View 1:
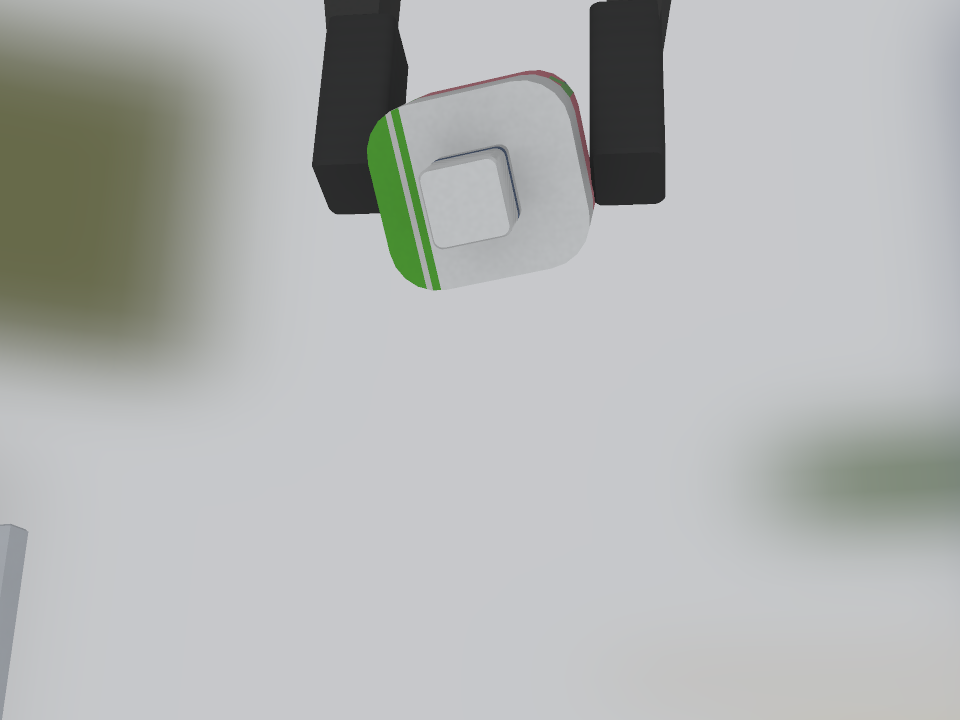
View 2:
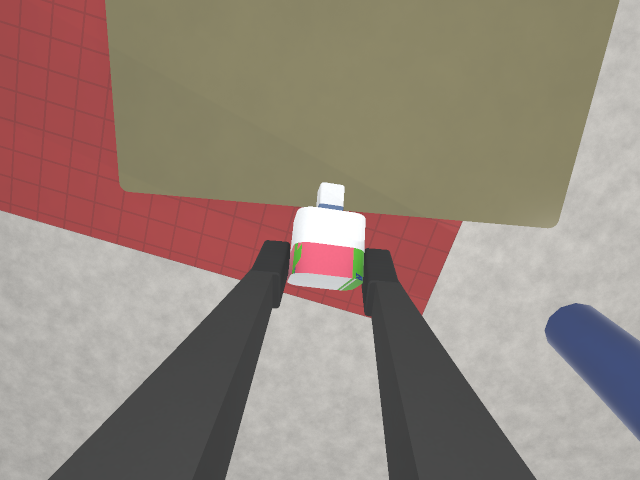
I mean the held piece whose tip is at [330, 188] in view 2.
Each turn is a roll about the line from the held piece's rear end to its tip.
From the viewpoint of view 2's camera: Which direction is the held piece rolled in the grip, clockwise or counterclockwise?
Clockwise
